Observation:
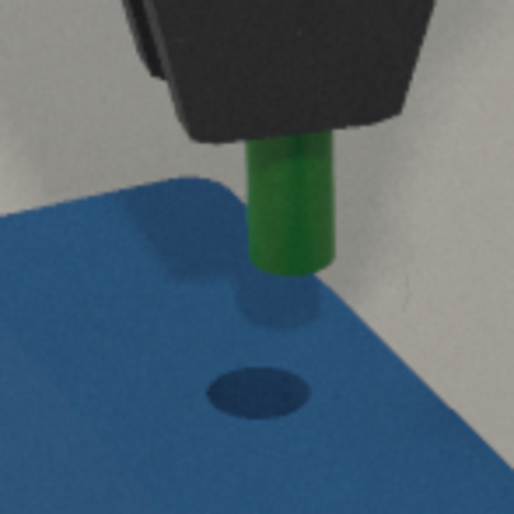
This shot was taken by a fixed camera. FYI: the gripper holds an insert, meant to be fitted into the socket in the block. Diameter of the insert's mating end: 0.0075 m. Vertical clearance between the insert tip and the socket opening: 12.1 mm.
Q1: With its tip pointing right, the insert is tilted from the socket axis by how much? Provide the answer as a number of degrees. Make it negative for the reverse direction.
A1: +1

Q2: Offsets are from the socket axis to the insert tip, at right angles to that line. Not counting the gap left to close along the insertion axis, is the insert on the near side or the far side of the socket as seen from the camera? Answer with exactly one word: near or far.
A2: far

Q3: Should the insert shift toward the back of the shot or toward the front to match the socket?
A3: Toward the front

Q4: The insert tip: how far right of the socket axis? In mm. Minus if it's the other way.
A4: +3.0

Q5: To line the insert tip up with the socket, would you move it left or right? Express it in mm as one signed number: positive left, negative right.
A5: +3.0
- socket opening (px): [258, 392]
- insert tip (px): [292, 253]
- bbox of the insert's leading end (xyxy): [248, 231, 336, 276]
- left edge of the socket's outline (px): [207, 393]
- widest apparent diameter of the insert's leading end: 88 px
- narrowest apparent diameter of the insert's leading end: 45 px
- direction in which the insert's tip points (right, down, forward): [-0.01, 0.80, 0.60]
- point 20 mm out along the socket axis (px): [255, 187]
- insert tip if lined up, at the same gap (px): [257, 269]
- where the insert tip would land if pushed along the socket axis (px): [293, 376]
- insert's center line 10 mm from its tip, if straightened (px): [291, 148]
